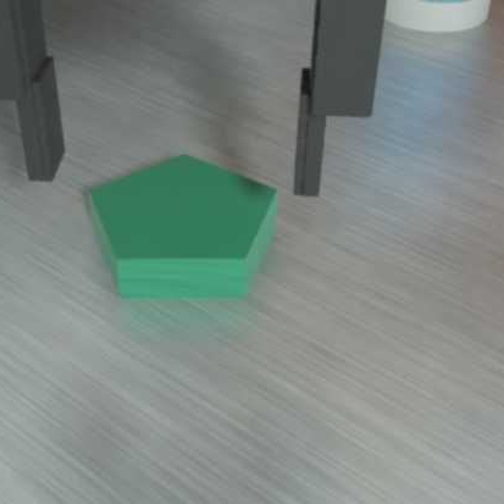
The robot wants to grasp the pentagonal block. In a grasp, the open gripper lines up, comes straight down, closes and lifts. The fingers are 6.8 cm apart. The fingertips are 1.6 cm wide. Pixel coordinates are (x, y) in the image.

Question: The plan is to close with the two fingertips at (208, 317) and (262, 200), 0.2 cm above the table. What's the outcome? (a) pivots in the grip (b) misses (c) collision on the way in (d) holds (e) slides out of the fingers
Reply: d
